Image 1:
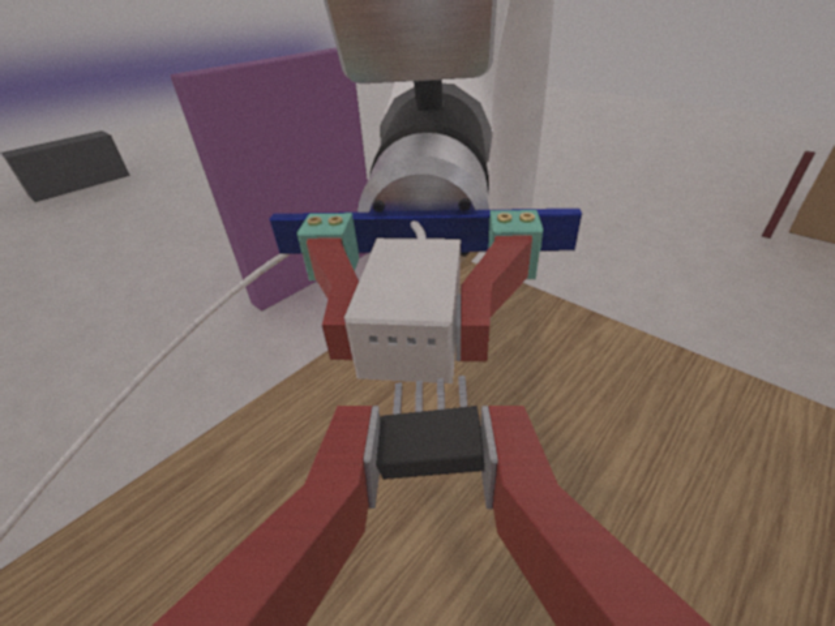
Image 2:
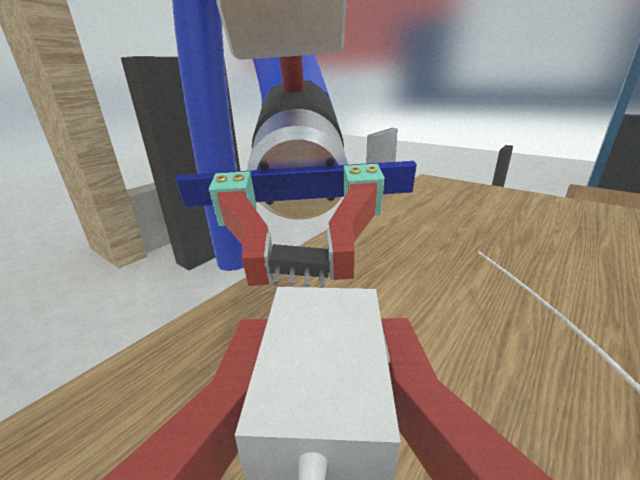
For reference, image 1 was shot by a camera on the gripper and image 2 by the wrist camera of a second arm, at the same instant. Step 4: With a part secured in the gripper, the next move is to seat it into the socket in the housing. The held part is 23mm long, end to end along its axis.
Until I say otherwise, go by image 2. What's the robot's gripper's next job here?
Tilt the part's rear end 6 degrees right and 3 degrees toward the camera, pivoting on its leading end. Twist it 8 degrees clockwise, as seen from its rear end. Move the part 8 mm right and 3 mm toward the camera. Then push it straight in.

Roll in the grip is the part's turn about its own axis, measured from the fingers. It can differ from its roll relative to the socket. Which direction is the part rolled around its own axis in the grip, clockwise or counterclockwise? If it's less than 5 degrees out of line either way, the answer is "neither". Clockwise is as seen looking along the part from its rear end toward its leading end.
Counterclockwise

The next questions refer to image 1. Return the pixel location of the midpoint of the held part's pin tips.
(430, 381)

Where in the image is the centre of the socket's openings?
(401, 341)

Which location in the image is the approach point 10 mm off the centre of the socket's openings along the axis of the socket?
(395, 368)

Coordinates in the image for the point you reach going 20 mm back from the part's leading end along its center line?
(430, 457)

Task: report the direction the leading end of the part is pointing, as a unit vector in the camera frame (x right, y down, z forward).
[0.01, -0.65, 0.76]

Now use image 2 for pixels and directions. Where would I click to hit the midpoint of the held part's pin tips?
(299, 285)

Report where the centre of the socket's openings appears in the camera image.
(323, 304)

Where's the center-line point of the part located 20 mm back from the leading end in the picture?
(299, 256)

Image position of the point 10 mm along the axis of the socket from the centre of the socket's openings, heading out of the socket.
(325, 284)

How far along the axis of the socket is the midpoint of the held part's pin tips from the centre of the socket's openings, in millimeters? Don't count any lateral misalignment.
12 mm

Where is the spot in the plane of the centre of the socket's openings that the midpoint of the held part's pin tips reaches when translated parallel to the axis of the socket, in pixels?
(294, 308)

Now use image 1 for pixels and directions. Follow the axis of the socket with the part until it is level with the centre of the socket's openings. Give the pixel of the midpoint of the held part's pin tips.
(434, 347)
